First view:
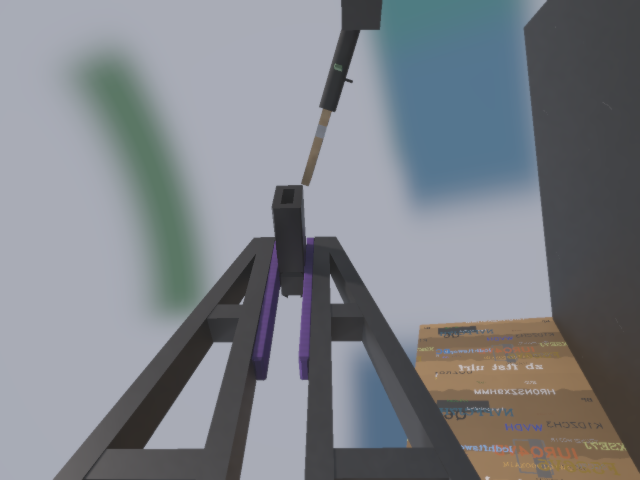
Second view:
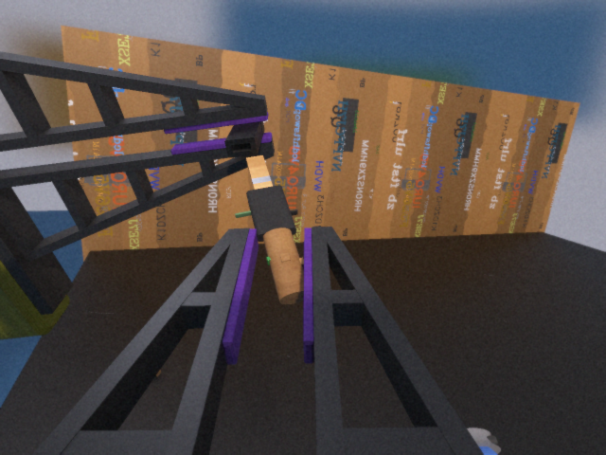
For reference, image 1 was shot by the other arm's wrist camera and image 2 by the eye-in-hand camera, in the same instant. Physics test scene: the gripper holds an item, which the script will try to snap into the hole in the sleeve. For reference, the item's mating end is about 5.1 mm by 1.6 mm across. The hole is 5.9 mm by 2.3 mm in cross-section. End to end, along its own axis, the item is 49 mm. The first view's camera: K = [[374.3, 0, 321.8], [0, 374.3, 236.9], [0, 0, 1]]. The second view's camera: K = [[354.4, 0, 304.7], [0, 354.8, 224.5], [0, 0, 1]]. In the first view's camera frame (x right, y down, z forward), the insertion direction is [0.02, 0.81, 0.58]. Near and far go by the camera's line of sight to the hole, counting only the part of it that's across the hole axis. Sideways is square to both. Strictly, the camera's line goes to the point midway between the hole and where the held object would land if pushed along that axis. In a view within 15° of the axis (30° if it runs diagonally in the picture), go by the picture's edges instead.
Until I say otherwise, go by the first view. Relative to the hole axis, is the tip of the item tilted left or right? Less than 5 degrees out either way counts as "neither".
left
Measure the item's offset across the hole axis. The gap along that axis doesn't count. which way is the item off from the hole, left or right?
right
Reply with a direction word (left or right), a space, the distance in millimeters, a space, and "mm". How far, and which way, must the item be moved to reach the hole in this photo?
left 4 mm
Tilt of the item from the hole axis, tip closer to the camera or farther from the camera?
closer
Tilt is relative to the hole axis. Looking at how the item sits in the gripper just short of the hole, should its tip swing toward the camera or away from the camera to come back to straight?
Its tip should swing 13° away from the camera.
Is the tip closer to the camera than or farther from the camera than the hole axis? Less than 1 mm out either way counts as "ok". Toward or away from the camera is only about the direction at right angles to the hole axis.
farther
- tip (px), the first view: (305, 182)
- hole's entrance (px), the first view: (287, 196)
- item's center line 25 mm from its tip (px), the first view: (344, 51)
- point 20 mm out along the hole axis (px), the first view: (279, 90)
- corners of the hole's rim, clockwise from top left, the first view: (283, 189), (294, 188), (292, 203), (280, 203)
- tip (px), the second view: (254, 158)
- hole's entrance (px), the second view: (241, 147)
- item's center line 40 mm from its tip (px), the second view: (286, 265)
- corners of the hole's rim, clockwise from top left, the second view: (230, 145), (249, 143), (251, 150), (232, 152)
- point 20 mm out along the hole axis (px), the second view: (229, 176)
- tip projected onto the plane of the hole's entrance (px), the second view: (255, 157)
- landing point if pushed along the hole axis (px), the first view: (306, 187)
